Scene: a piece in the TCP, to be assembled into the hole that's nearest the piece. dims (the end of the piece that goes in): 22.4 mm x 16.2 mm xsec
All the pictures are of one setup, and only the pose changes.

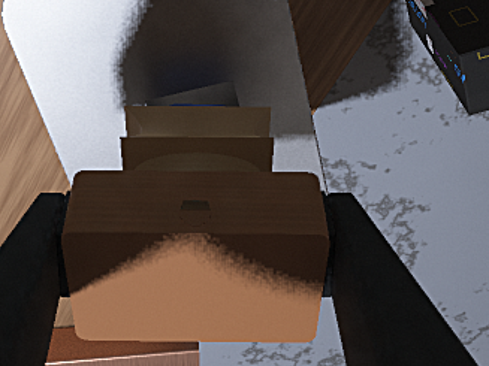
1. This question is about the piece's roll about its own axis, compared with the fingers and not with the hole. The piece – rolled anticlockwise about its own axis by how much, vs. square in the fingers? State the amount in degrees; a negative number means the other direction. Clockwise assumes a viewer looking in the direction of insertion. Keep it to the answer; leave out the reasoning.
0
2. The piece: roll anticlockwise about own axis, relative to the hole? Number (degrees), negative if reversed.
-13
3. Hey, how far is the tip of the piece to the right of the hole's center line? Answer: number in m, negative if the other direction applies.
0.000
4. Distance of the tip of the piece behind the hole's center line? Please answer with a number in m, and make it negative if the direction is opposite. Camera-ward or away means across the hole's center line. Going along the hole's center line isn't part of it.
-0.003
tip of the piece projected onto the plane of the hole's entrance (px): x=197, y=107

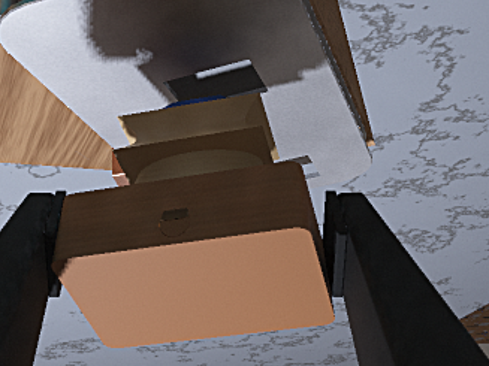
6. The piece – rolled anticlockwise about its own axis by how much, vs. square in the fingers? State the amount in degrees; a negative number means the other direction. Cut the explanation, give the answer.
15
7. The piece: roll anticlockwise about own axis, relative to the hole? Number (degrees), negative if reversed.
-6
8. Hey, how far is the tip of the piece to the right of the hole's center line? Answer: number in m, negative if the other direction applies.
-0.005
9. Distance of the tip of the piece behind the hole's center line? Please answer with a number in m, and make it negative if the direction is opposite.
0.000
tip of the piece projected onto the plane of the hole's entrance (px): x=198, y=89

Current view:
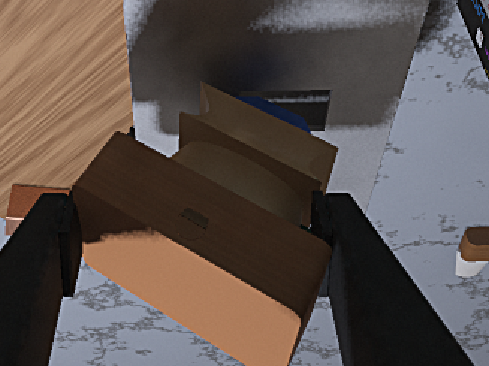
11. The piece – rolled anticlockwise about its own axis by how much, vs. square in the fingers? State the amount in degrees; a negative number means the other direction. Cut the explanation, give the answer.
-2
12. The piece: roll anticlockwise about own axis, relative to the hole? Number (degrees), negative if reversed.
-2
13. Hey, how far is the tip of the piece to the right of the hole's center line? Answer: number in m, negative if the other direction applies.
-0.002
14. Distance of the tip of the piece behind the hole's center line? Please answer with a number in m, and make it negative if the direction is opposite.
-0.005
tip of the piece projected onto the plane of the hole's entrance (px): x=276, y=101

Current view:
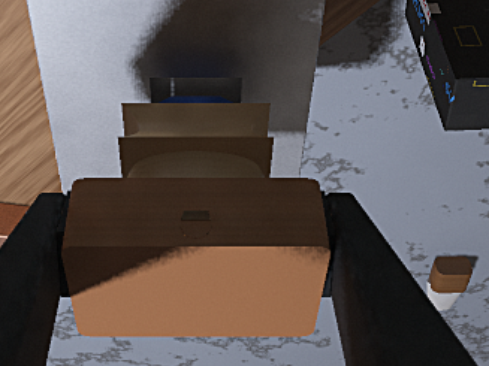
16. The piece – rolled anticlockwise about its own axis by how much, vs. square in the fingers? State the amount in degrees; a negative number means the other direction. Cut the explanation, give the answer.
0
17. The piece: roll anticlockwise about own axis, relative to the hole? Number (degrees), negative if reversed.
0
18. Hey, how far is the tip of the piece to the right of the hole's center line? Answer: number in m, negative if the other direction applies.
0.000
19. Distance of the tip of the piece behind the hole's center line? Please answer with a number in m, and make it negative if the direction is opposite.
0.000
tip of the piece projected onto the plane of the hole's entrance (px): x=195, y=101

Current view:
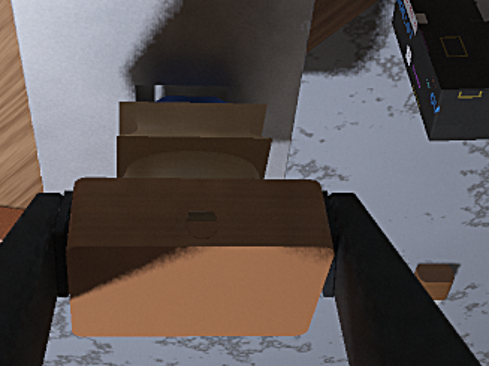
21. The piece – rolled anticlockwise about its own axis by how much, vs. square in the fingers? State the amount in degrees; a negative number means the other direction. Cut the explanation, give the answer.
-4
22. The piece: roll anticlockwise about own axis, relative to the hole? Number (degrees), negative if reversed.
-2
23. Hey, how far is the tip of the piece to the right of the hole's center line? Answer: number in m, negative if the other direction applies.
0.002
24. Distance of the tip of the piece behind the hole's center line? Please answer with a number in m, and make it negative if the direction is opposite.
-0.001
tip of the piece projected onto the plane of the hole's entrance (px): x=189, y=106
